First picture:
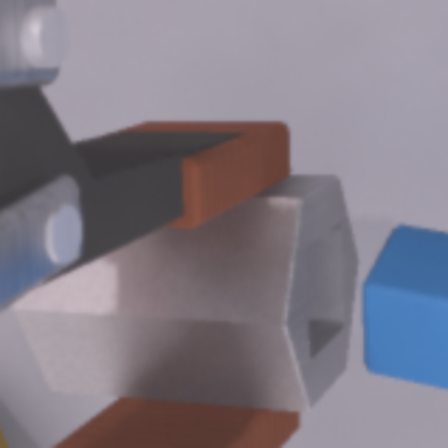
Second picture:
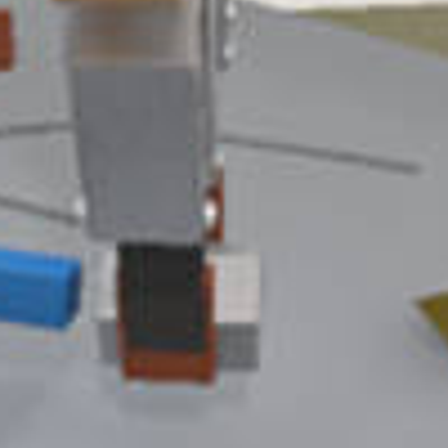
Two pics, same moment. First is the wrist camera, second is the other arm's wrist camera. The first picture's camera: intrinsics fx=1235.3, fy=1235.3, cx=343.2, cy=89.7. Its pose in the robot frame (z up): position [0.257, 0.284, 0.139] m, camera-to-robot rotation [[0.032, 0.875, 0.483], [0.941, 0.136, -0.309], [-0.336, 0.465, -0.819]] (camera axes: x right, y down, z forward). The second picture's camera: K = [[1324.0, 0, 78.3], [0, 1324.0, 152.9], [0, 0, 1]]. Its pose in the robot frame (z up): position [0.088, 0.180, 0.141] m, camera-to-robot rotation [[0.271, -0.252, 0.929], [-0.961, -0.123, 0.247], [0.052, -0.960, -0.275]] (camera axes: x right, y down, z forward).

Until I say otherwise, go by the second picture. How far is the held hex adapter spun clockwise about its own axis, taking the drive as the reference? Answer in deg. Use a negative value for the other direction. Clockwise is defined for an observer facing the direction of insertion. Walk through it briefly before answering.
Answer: Across its leading end, its midline runs from (102, 255) to (110, 345)
Matched to the drive, that would run from (105, 243) to (107, 358)
So it's rolled about 22° counterclockwise
Answer: -22
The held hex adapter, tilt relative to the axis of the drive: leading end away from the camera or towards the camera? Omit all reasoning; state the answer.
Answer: towards
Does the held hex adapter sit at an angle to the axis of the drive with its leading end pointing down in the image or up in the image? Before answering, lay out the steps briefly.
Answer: Leading end at (106, 301)
30 mm back along its center line: (246, 306)
If it were straight, that would be at (244, 323)
The difference has a component of 16.6 px up in the image
At about 4.76 px/mm, that's 16.6 / 4.76 = 3.5 mm
Its back end leans asin(3.5 / 30) = 7° that way, so its leading end points down in the image
Answer: down
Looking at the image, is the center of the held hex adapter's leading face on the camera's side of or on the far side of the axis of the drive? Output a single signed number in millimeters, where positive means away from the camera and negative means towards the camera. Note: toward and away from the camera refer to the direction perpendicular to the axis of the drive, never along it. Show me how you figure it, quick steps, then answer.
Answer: The second picture: leading end at (106, 301), drive at (75, 295)
The first picture: leading end at (325, 289), drive at (378, 295)
Let g be the gap along the axis, d the offset away from the second picture's camera, and s the offset downward in the second picture
s ≈ 0.3 mm
In the second picture it looks 6.9 mm out along the axis: 0.97 g + 0.24 d = 6.9
In the first picture it looks 6.2 mm out along the axis: 0.97 g - 0.23 d - 0.12 s = 6.2
Solving: g = 6.8 mm, d = 1.4 mm
Answer: 1.4
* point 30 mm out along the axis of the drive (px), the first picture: (143, 249)
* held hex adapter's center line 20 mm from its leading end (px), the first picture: (169, 281)
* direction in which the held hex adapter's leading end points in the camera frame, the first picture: [0.96, 0.00, -0.29]
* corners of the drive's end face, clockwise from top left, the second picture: (83, 263), (80, 309), (66, 328), (69, 280)
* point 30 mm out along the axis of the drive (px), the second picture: (211, 316)
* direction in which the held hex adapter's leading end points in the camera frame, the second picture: [-0.99, -0.02, 0.16]
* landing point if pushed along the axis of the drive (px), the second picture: (76, 296)
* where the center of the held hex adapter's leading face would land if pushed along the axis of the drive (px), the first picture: (380, 300)
